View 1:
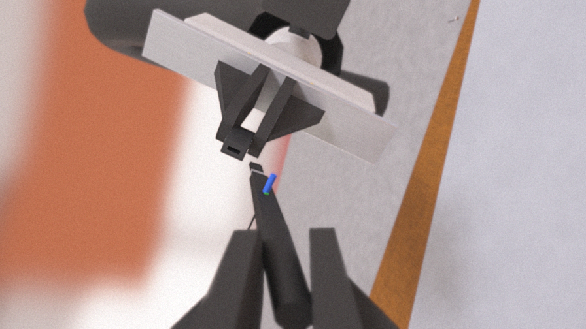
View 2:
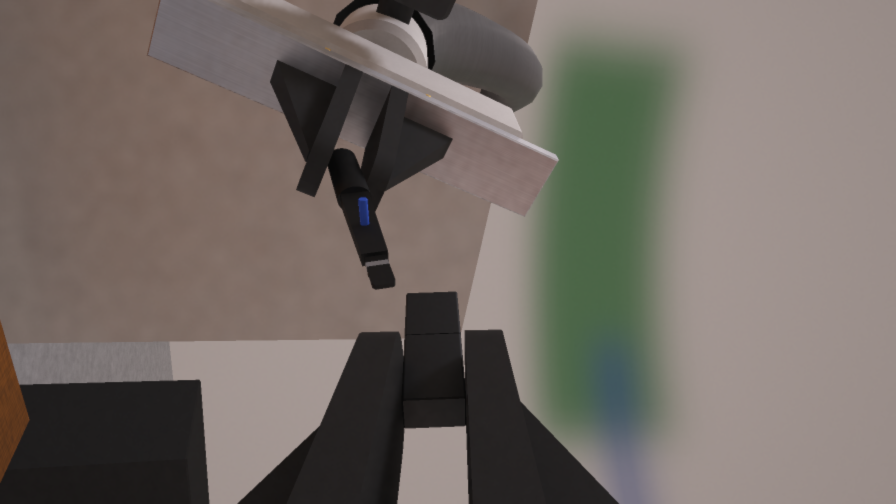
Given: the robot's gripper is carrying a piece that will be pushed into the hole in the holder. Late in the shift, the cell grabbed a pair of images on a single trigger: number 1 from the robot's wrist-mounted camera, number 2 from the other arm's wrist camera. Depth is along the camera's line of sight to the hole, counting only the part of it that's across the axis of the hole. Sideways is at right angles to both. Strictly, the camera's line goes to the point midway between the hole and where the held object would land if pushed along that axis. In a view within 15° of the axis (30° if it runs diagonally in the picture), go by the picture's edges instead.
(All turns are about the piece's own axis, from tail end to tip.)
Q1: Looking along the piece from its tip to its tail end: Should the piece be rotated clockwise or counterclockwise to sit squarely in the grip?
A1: clockwise
